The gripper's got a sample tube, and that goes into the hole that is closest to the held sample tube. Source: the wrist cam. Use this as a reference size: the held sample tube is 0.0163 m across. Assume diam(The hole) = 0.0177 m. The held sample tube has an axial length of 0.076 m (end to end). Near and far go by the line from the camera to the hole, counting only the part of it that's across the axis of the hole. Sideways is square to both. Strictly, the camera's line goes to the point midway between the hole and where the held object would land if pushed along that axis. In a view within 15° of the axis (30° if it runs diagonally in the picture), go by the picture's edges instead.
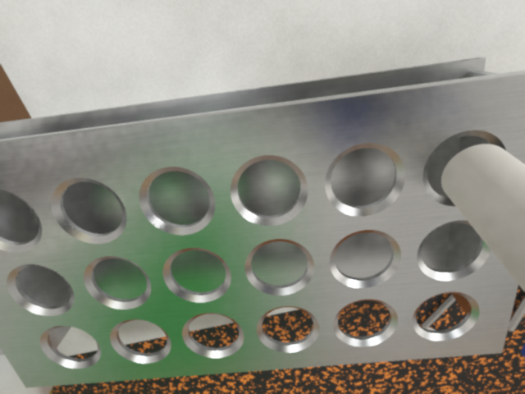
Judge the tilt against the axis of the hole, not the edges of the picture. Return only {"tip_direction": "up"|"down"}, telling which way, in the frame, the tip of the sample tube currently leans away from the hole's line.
{"tip_direction": "up"}

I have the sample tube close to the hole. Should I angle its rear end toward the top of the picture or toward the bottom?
Top
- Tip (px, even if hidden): (473, 172)
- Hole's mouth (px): (464, 170)
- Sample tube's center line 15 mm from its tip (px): (506, 204)
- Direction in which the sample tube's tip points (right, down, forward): [0.05, -0.52, 0.85]
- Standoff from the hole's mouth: 2.6 mm
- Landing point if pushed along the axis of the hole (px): (468, 168)
